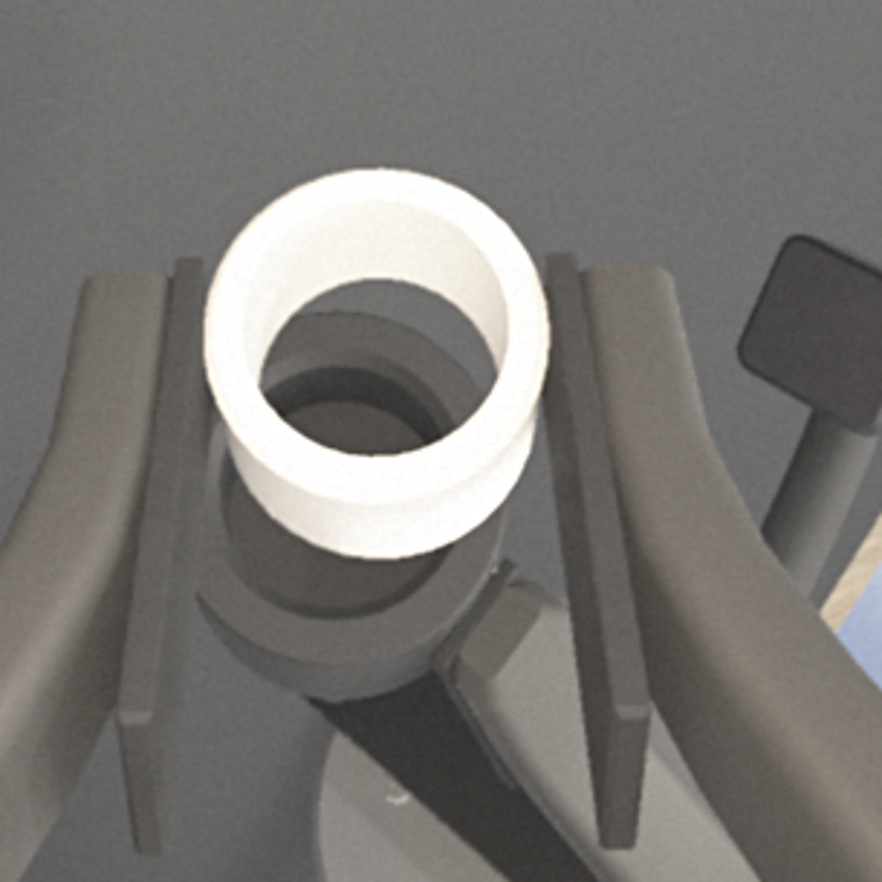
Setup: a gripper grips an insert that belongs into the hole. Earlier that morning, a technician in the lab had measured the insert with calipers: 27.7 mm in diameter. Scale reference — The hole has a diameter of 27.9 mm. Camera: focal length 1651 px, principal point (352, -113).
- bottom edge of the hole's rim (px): (335, 604)
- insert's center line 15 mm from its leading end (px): (375, 330)
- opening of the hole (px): (335, 478)
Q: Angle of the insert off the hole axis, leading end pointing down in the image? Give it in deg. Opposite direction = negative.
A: 2
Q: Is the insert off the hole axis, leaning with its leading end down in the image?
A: yes
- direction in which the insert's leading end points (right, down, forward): [0.03, 0.58, 0.81]
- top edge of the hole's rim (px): (336, 361)
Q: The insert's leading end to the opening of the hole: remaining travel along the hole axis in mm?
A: Can't tell exactly when looking along the axis: about 40 to 62 mm. A side view would help.
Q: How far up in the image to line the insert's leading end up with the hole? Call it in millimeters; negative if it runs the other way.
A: 6.6
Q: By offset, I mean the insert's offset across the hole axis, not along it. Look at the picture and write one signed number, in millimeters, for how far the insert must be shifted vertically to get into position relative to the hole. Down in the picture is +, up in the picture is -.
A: -6.6 mm
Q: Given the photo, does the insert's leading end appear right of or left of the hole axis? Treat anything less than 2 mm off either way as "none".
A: right
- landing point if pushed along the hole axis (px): (380, 536)
